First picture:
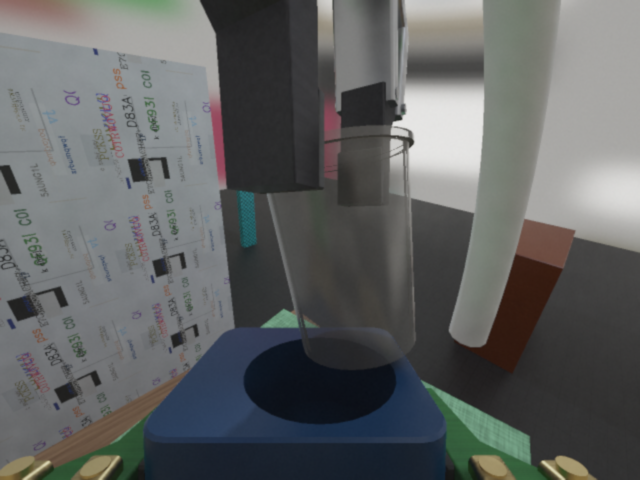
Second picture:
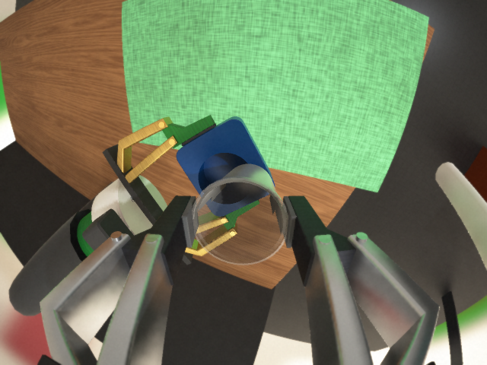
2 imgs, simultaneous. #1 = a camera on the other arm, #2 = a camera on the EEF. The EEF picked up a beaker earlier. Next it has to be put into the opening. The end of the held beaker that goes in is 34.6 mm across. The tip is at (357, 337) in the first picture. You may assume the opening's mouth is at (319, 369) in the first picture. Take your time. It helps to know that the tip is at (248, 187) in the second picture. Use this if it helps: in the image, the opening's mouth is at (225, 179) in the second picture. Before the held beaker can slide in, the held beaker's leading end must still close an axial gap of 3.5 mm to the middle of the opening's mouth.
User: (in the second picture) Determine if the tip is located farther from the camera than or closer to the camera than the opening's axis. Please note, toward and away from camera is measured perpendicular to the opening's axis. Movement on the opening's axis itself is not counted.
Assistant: Farther
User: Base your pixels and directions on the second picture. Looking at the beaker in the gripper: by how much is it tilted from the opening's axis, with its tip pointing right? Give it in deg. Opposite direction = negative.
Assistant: 6
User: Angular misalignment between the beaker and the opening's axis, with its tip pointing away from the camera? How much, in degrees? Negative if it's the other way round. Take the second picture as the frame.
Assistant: 6
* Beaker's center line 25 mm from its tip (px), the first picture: (347, 259)
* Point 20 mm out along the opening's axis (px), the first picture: (319, 296)
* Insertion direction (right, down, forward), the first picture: [0.00, 1.00, 0.06]
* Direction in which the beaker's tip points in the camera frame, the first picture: [0.14, 0.98, 0.10]
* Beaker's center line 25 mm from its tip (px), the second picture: (245, 200)
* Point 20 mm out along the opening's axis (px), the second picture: (223, 191)
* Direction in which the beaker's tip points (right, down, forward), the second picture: [0.10, -0.28, 0.95]
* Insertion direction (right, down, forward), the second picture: [0.00, -0.39, 0.92]
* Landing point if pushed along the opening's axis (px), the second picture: (248, 185)
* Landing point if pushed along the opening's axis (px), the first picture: (357, 347)
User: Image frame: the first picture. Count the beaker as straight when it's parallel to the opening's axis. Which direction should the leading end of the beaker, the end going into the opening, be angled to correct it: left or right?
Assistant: left
